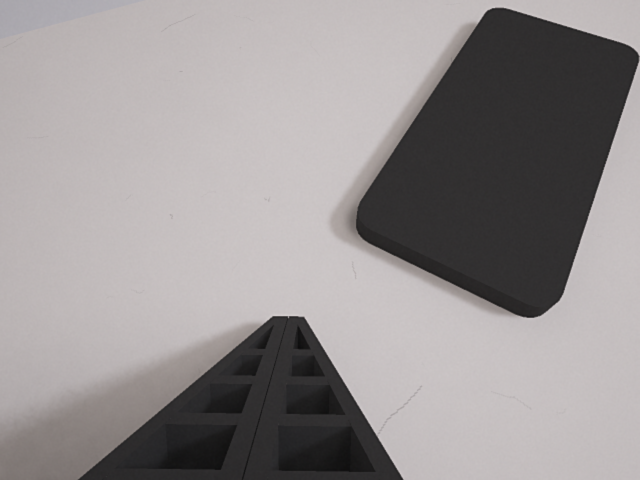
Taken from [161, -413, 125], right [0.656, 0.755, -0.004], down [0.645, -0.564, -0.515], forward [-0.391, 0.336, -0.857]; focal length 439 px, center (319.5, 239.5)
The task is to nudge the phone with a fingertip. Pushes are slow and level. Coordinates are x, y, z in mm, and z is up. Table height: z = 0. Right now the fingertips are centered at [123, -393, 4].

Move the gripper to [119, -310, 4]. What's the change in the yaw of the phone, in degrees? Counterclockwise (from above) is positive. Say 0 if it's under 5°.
0
